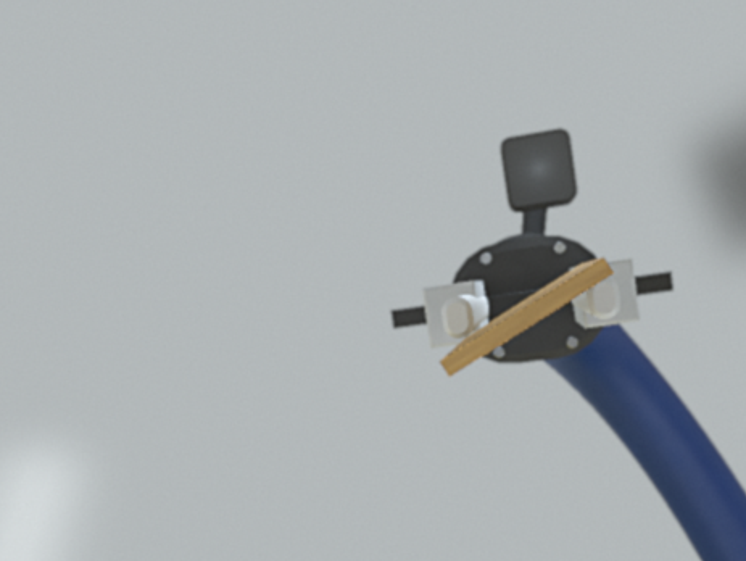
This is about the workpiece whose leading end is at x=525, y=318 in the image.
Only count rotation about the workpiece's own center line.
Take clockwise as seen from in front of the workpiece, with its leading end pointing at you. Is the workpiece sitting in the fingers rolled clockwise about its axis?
no

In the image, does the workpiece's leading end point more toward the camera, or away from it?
toward
